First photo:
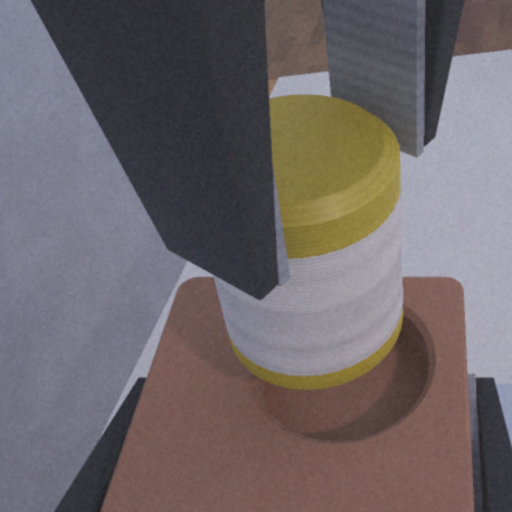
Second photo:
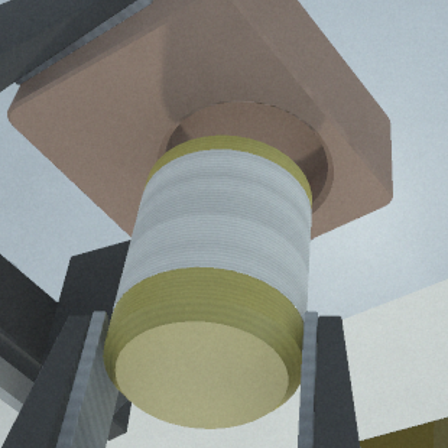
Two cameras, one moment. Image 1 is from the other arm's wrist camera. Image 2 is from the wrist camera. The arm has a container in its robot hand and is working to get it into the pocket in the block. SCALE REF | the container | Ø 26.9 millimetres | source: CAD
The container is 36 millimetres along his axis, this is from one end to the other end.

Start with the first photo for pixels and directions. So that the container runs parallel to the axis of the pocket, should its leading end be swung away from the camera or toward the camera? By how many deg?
away, 0.1°
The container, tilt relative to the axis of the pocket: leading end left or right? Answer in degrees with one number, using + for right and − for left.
-0.8
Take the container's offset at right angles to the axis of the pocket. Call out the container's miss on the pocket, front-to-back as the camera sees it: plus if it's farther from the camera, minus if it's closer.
+1.2 mm
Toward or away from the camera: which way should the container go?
Toward the camera
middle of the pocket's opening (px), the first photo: (343, 359)
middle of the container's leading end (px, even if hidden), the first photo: (317, 324)
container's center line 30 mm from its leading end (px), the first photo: (299, 178)
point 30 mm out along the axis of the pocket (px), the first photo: (327, 227)
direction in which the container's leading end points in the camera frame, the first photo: [-0.01, 0.77, 0.64]
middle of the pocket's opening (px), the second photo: (245, 170)
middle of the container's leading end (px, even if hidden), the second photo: (230, 190)
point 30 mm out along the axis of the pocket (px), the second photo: (224, 308)
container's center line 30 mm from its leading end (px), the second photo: (207, 342)
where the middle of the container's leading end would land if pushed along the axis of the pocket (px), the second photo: (235, 156)
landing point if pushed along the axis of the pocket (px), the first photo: (322, 356)
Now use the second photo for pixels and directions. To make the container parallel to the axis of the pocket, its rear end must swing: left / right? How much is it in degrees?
left, 0.7°
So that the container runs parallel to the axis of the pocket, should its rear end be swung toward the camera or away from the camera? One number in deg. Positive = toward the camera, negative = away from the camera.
0.4
